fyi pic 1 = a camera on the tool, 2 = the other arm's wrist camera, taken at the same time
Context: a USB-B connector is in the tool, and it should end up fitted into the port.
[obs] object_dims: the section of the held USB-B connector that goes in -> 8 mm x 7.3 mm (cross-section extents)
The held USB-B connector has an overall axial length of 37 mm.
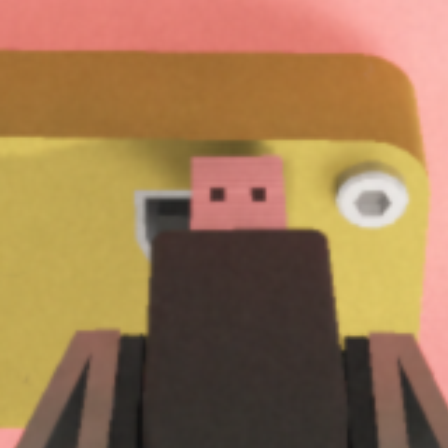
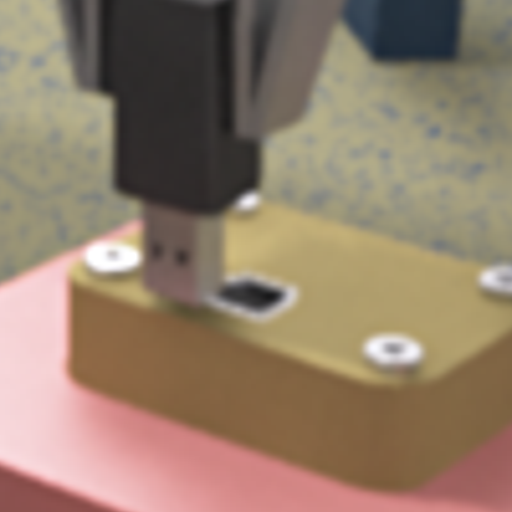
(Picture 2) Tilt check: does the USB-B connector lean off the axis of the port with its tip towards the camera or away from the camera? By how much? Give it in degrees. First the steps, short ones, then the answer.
If it were straight, the USB-B connector would be seen about 66° from end-on
It's seen about 65° from end-on
Its back end leans 66 - 65 = 1° towards the camera, so its tip points away from the camera
Answer: 1° away

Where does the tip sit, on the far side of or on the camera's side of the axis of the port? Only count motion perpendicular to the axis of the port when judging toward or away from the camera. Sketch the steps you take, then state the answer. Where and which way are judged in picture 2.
Picture 2: tip at (188, 288), port at (248, 295)
Picture 1: tip at (236, 188), port at (192, 231)
Let g be the gap along the axis, d the offset away from picture 2's camera, and s the offset to the right in picture 2
s ≈ -7.2 mm
In picture 2 it looks 0.3 mm out along the axis: 0.92 g + 0.4 d + 0.01 s = 0.3
In picture 1 it looks 3.8 mm across the axis (right is positive): 0.59 d - 0.8 s = 3.8
Solving: g = 1.8 mm, d = -3.3 mm
Answer: Camera's side

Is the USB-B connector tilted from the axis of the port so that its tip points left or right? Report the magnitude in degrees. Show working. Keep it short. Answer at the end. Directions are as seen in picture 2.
Tip at (188, 288)
30 mm back along its center line: (186, 39)
If it were straight, that would be at (202, 37)
The difference has a component of 15.0 px left
At about 9.07 px/mm, that's 15.0 / 9.07 = 1.7 mm
Its back end leans asin(1.7 / 30) = 3° that way, so its tip points right
Answer: 3° right

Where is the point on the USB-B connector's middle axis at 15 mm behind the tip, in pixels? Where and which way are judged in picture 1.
(240, 303)

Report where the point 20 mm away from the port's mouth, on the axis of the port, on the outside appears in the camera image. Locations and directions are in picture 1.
(182, 400)

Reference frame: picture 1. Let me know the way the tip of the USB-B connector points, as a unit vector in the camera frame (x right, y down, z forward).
[-0.03, -0.42, 0.91]

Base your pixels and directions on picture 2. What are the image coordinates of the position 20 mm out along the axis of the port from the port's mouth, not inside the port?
(260, 133)

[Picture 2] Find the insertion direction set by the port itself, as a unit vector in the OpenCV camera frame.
[-0.02, 0.85, 0.52]

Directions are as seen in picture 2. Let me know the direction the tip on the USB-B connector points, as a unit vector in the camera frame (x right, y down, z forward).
[0.04, 0.84, 0.54]

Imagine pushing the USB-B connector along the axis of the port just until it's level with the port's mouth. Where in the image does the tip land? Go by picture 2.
(187, 303)

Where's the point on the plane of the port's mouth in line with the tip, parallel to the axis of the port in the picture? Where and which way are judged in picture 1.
(236, 174)

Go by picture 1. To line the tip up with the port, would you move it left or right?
Left

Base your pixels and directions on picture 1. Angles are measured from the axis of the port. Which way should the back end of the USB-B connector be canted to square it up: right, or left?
It should be canted left.

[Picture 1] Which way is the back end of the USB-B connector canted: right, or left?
It's canted right.
